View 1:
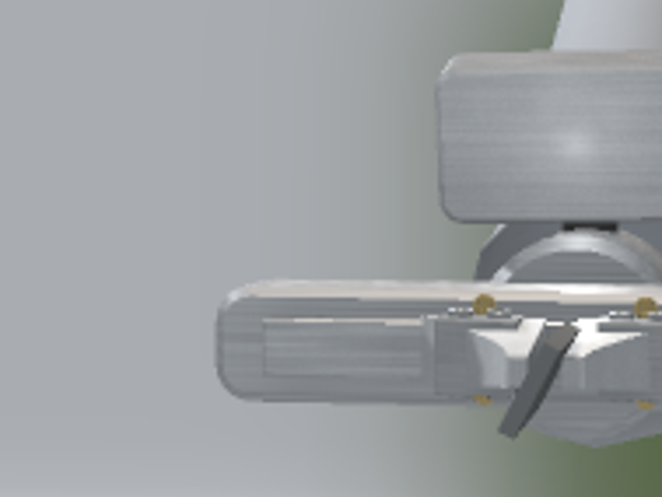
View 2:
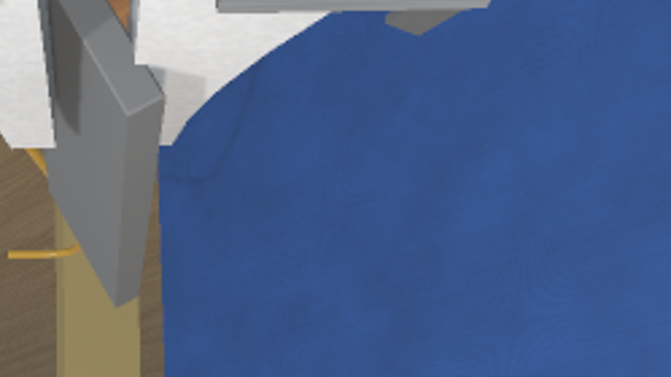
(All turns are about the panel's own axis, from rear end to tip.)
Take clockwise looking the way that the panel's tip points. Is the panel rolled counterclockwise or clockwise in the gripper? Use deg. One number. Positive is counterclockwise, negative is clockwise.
28

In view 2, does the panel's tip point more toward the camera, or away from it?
Away

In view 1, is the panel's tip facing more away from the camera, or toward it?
Toward
